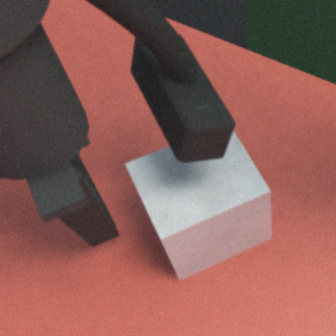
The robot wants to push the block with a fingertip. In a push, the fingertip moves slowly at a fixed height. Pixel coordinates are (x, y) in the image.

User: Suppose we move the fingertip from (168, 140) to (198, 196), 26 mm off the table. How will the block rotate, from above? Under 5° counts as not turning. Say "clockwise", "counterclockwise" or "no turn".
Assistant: no turn
